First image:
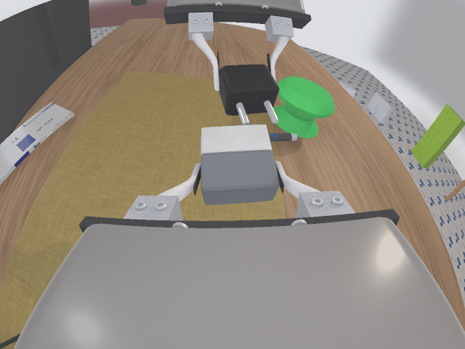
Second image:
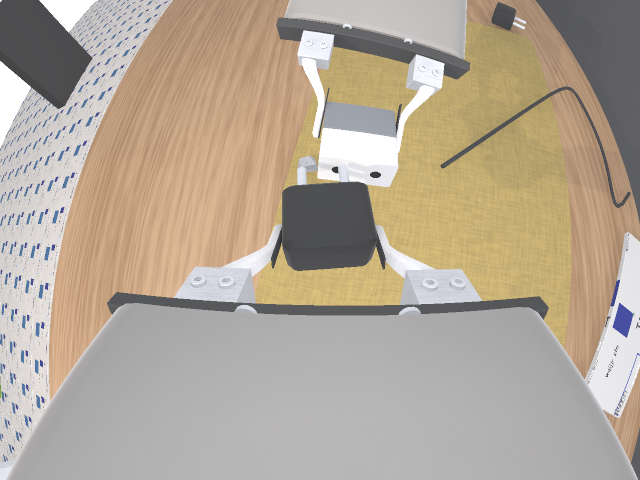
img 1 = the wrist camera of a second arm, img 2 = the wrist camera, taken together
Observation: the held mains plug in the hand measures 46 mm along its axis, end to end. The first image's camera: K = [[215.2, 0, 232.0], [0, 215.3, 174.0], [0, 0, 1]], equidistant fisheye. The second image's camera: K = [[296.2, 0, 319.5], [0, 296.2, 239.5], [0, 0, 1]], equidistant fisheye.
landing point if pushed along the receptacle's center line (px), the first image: (262, 128)
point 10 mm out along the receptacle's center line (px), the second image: (355, 189)
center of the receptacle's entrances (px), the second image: (356, 172)
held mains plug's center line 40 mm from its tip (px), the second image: (329, 245)
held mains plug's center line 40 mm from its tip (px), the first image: (243, 81)
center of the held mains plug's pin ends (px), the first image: (261, 123)

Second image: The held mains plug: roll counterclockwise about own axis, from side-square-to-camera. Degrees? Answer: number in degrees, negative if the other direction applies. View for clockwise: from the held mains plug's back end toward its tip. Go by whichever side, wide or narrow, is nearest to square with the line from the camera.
-2.7

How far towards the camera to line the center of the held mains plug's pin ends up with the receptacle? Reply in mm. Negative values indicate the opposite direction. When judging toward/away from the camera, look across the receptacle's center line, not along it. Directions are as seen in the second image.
-7.3

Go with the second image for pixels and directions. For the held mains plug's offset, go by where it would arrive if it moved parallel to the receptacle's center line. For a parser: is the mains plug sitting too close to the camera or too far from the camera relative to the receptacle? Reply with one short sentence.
It is too close to the camera.
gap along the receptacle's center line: 4.3 mm

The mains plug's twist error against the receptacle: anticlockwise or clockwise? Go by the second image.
The twist error is anticlockwise.

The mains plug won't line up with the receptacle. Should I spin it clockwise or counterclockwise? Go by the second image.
Spin it 4.4° clockwise.

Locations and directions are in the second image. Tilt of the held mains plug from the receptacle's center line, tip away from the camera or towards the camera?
away

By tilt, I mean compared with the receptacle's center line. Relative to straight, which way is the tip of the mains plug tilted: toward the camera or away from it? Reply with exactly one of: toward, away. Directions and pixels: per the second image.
away
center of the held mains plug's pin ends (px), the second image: (322, 167)
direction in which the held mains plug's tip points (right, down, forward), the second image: [-0.07, -0.89, 0.46]
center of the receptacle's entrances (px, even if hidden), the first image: (233, 136)

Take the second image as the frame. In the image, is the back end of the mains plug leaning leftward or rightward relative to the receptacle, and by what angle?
Rightward, 9.4°

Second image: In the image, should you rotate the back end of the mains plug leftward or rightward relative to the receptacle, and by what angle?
Leftward, 9.4°

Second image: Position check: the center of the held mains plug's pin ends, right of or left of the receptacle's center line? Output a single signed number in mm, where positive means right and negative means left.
-16.5
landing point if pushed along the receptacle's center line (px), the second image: (322, 160)

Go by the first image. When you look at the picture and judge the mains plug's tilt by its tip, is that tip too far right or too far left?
The tip is too far right.

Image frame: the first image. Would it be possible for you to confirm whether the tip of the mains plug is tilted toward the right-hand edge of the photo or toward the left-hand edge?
It is tilted toward the right-hand edge.

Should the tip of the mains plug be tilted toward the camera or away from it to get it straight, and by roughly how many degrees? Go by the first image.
Toward the camera, 7.5°

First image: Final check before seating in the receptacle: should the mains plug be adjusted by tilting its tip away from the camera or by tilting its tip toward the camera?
It should be adjusted by tilting its tip 7.5° toward the camera.
